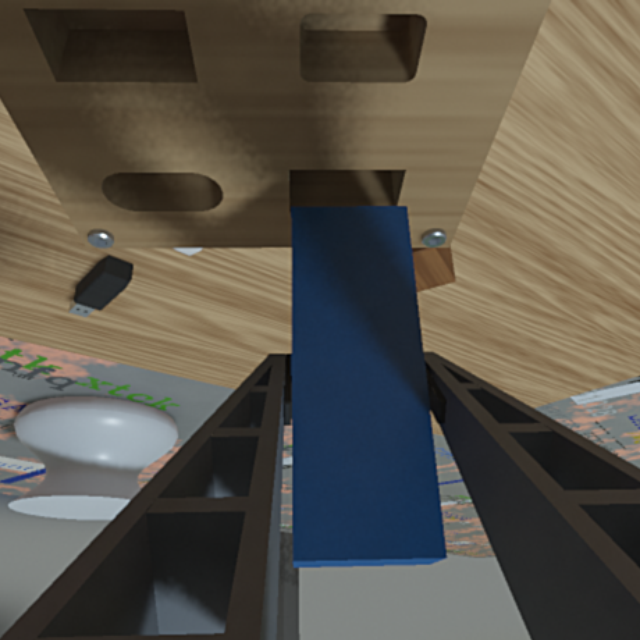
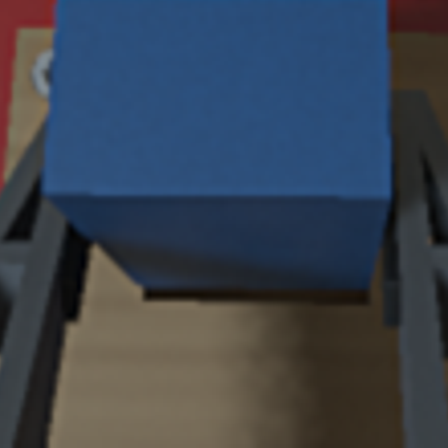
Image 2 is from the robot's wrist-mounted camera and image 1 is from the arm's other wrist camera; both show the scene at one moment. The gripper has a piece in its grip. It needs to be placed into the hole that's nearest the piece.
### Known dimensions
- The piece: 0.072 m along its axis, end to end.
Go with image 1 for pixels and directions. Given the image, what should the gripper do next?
It's lined up and straight, so slide it straight in.

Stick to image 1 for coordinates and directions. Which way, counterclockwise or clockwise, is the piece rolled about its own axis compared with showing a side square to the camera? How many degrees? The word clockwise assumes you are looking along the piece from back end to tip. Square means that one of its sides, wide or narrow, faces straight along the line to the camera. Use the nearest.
6° clockwise
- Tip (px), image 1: [346, 226]
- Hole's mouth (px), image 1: [345, 192]
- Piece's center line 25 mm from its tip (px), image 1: [352, 324]
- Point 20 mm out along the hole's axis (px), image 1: [349, 265]
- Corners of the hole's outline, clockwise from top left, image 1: [288, 169], [406, 169], [395, 213], [289, 213]
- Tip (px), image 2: [254, 216]
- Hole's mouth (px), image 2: [257, 229]
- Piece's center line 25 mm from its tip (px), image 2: [245, 182]
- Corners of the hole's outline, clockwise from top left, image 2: [148, 156], [370, 159], [371, 305], [141, 301]
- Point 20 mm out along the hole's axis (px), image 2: [251, 205]
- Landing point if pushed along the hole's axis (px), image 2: [257, 226]
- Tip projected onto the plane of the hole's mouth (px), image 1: [345, 193]
